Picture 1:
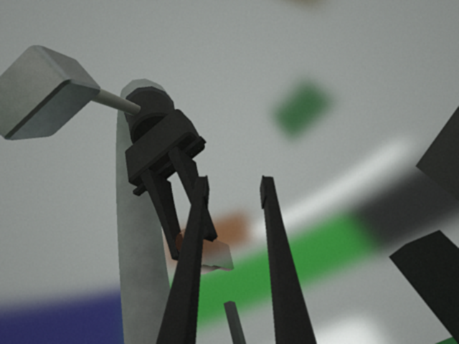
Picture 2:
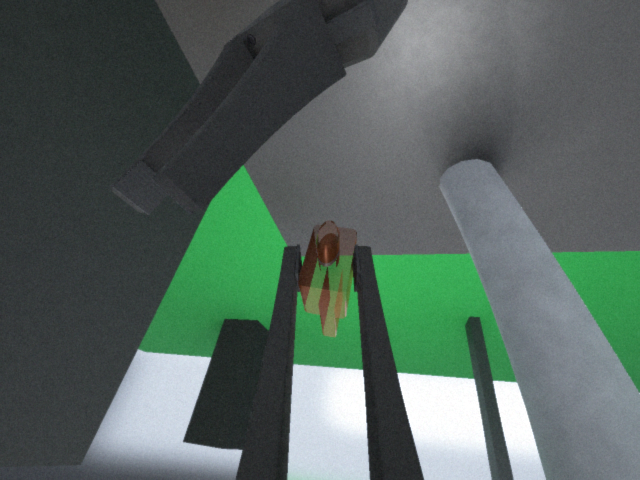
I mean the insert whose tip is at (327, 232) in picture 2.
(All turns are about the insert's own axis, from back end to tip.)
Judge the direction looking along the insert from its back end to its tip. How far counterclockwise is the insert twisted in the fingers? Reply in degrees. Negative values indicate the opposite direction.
+11.9
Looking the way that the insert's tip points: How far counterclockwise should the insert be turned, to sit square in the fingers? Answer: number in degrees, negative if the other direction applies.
-11.9
